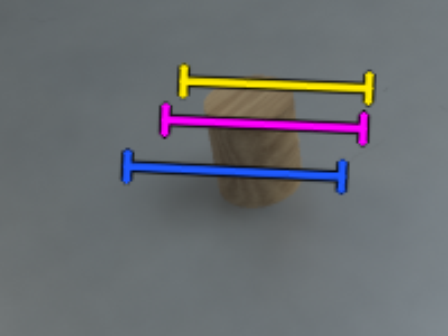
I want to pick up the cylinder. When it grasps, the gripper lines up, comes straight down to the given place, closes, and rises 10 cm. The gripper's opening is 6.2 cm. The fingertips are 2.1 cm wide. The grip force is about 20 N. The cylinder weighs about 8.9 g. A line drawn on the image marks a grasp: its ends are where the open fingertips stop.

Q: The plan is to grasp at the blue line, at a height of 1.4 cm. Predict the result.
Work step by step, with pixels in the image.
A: Open fingertips: [127, 166] and [341, 176]
Way in: clear.
The fingers overlap it by 1.5 cm from their tips.
Width at the pads: 2.3 cm
Once gripped, the pads press on it about 15° from head-on.
Weight: about 8.9 g
Center of mass: [255, 140], 0.9 cm horizontally from the middle of where it's gripped
The pads can hold that.
Answer: It's held firmly, and lifts cleanly.
